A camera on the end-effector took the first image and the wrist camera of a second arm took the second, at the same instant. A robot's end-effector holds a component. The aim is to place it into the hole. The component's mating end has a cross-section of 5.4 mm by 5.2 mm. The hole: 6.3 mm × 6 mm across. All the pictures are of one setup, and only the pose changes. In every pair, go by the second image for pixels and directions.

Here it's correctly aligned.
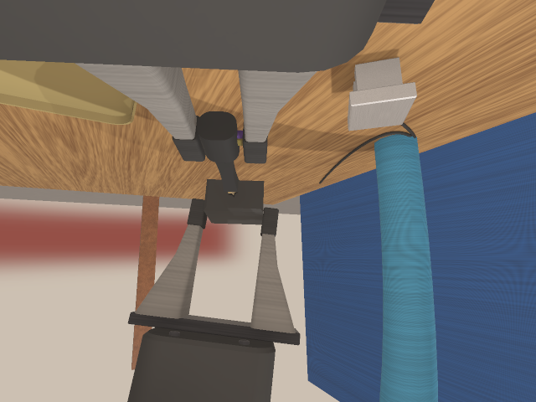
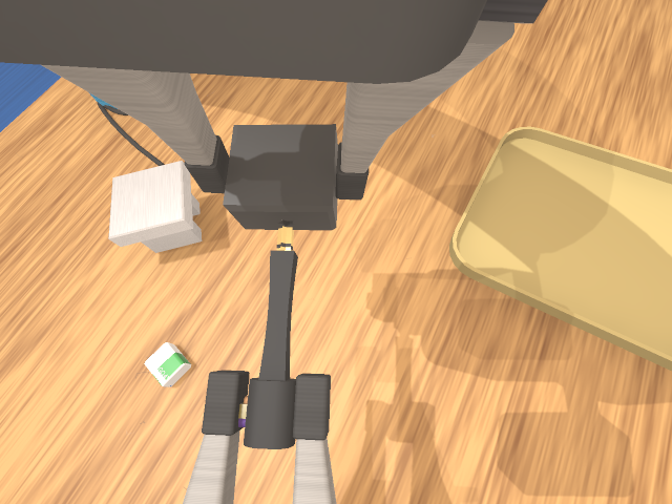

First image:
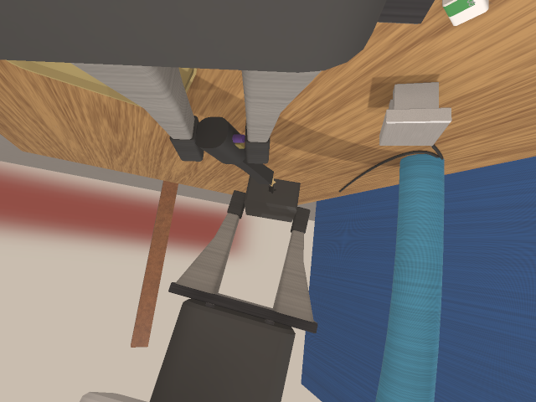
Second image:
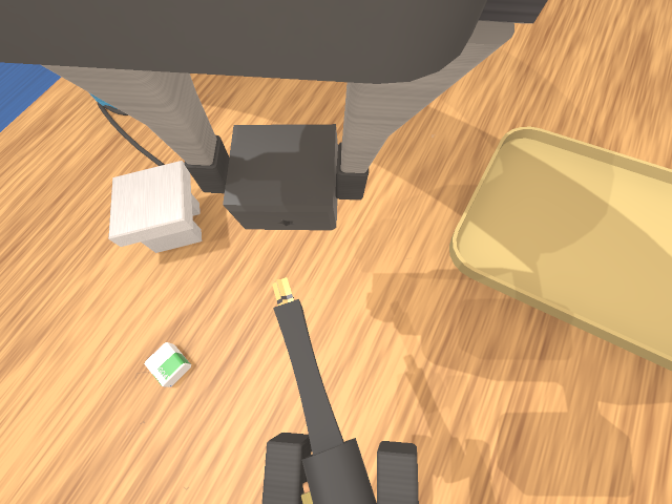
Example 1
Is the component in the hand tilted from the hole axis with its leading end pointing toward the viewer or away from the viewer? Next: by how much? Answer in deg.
14 degrees away
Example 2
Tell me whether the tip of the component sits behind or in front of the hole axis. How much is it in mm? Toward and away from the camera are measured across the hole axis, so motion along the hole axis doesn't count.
4.0 mm in front
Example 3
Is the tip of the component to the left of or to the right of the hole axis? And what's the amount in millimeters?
0.5 mm left
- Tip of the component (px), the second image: [280, 281]
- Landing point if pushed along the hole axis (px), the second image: [285, 218]
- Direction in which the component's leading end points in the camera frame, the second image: [-0.32, -0.84, 0.43]

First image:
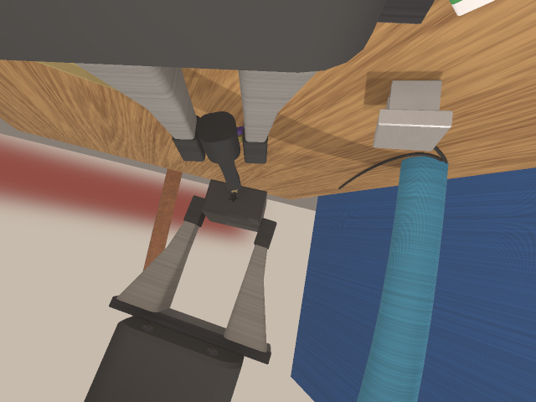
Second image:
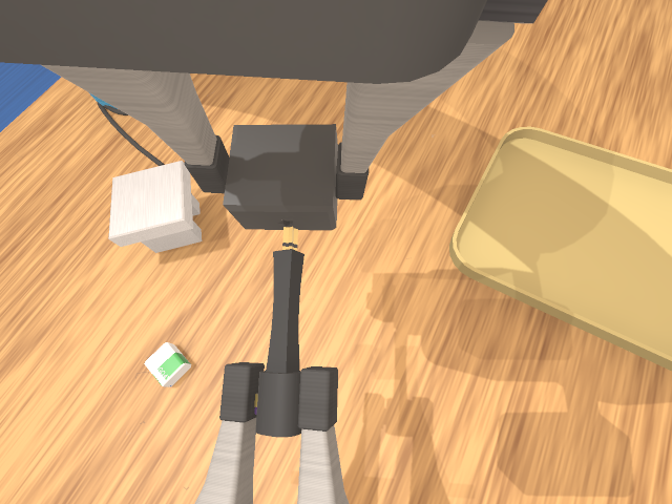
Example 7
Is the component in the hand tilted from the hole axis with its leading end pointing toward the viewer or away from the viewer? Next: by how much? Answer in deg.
1 degree toward
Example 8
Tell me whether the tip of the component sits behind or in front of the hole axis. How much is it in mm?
5.0 mm behind
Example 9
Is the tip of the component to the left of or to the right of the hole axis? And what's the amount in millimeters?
1.3 mm right
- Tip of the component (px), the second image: [290, 228]
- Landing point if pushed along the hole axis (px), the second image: [290, 228]
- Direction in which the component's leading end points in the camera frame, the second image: [0.01, -0.96, 0.26]

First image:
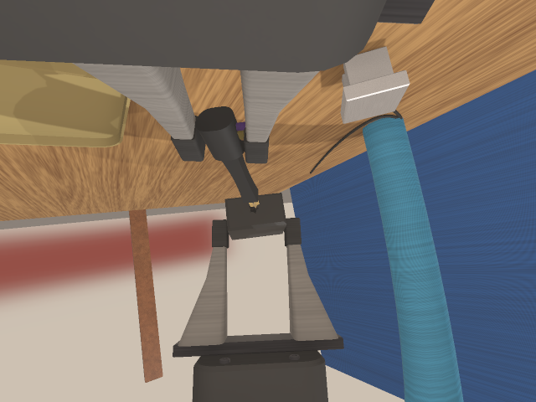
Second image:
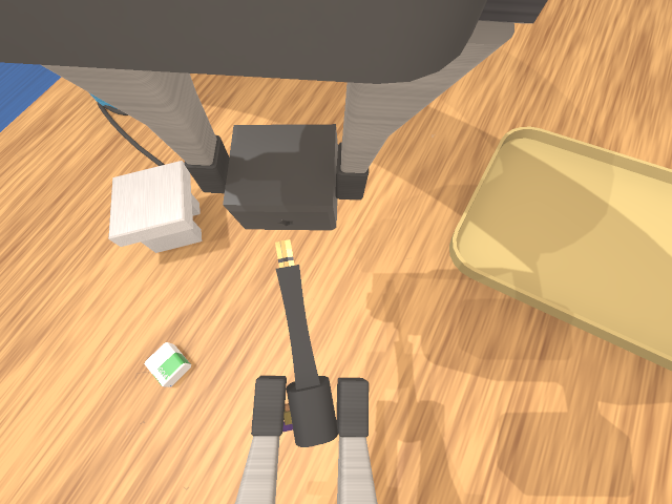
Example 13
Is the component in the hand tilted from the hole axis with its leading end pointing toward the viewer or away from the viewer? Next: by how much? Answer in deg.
11 degrees toward
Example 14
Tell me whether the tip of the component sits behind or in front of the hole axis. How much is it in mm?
0.9 mm behind
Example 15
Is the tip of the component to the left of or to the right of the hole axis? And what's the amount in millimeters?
0.7 mm left
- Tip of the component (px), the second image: [283, 241]
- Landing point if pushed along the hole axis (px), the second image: [284, 223]
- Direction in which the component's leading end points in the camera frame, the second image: [-0.18, -0.98, 0.05]
